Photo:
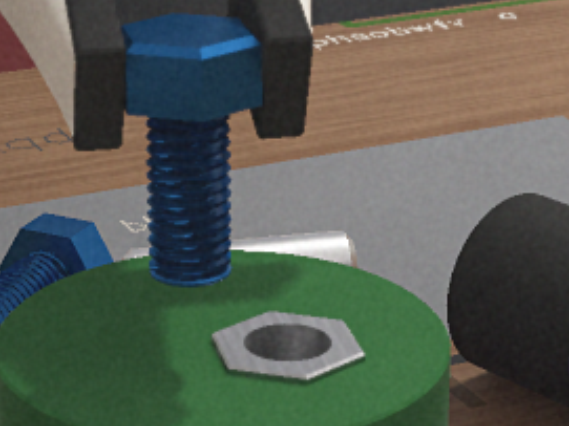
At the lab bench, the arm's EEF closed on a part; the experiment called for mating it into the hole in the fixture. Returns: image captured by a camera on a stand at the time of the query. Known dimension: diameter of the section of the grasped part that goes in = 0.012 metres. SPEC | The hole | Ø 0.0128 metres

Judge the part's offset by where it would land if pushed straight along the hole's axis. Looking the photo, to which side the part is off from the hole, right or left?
Left
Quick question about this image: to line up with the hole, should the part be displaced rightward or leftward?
It should be displaced rightward.
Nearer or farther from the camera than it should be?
nearer
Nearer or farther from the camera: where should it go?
farther
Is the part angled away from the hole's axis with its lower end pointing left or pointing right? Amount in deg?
0°
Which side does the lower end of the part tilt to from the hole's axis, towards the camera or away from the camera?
towards
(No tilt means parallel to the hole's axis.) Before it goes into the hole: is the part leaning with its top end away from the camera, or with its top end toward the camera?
away
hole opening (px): (287, 342)
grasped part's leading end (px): (190, 273)
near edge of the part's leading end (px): (189, 288)
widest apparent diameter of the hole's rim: 88 px
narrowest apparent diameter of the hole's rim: 37 px
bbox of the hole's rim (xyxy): [243, 323, 331, 361]
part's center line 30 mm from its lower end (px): (187, 70)
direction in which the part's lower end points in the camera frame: [0.00, 0.95, 0.30]
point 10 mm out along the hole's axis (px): (288, 278)
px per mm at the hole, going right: 6.9
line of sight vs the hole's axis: 65°
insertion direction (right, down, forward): [-0.01, 0.94, 0.33]
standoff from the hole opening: 1.23 cm
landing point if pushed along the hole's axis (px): (191, 352)
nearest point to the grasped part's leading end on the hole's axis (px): (288, 264)
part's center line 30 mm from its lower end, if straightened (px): (188, 72)
